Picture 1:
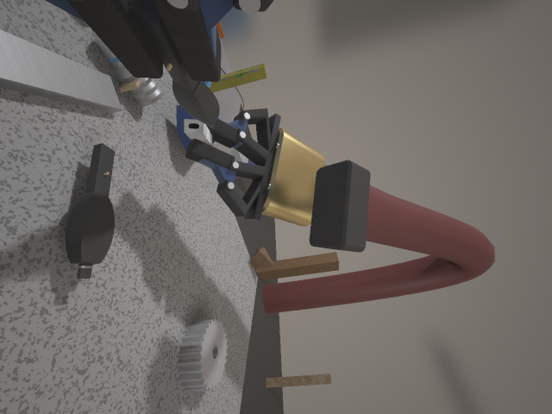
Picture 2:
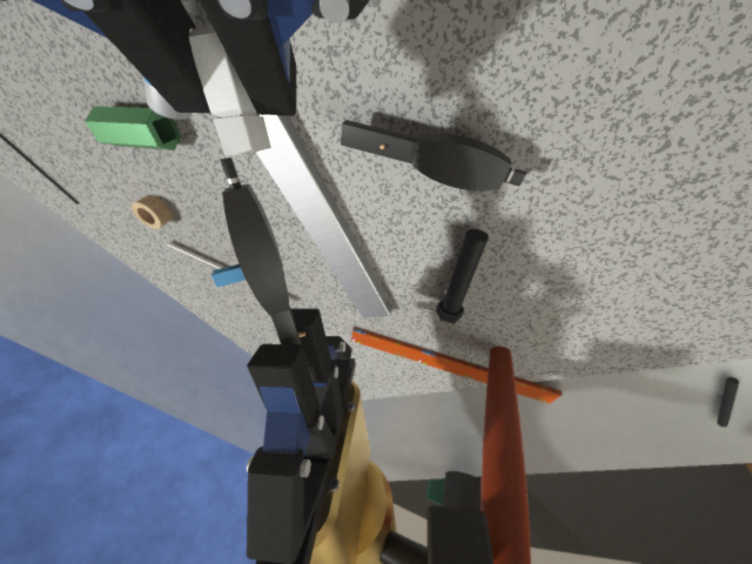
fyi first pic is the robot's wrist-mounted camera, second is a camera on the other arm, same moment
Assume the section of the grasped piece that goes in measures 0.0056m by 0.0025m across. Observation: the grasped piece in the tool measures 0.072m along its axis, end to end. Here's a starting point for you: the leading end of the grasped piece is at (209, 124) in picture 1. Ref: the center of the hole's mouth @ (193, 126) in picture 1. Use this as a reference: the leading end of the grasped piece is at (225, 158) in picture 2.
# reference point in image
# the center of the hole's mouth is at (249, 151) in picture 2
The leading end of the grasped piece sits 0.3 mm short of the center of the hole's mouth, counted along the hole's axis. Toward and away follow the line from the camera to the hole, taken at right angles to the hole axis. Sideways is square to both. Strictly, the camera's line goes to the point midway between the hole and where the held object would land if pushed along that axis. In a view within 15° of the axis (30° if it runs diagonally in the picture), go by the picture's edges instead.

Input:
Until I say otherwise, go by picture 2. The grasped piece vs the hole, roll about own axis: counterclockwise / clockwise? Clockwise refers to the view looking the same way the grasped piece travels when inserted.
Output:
clockwise
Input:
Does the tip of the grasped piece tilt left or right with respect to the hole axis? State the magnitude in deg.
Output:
left, 2°
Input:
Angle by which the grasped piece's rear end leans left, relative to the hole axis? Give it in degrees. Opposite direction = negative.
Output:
-2
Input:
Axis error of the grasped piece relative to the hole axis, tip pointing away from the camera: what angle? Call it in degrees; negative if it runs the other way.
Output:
+3
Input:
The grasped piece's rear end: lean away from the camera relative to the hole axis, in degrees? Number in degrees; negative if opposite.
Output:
-3
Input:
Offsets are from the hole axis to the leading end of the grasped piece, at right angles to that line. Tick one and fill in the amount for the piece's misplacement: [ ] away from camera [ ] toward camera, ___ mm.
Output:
Toward camera, 7.3 mm
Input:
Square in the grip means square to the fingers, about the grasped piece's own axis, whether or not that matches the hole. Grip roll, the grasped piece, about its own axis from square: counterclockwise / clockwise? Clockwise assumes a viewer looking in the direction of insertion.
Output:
clockwise
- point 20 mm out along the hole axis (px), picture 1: (180, 107)
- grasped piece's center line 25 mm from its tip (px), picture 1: (198, 102)
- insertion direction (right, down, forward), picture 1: [-0.06, 0.04, 1.00]
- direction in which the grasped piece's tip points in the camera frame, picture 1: [-0.09, -0.02, 1.00]
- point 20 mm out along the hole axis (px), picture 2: (270, 225)
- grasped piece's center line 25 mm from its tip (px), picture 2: (260, 255)
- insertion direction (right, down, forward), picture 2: [-0.09, -0.85, -0.52]
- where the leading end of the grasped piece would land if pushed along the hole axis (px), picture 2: (225, 156)
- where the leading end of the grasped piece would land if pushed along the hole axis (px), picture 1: (209, 124)
